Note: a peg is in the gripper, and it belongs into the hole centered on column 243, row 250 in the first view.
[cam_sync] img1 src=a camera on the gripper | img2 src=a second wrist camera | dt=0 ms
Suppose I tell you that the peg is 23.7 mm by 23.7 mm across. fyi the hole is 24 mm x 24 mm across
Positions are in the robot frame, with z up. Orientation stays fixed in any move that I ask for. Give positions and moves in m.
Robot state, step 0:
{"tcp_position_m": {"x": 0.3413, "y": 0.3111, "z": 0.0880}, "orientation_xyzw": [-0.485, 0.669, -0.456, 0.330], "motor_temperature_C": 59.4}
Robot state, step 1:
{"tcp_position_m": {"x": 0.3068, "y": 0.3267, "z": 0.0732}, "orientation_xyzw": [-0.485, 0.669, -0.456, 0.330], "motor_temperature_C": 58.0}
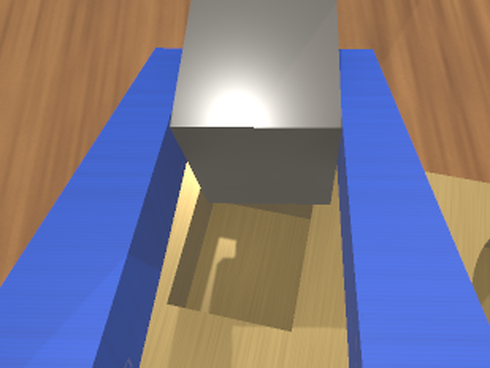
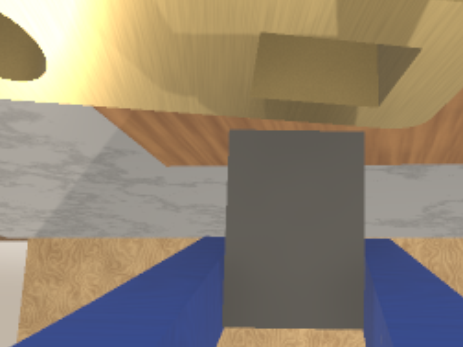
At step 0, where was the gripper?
{"x": 0.3413, "y": 0.3111, "z": 0.0880}
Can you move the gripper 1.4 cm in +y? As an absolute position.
{"x": 0.3068, "y": 0.3407, "z": 0.0732}
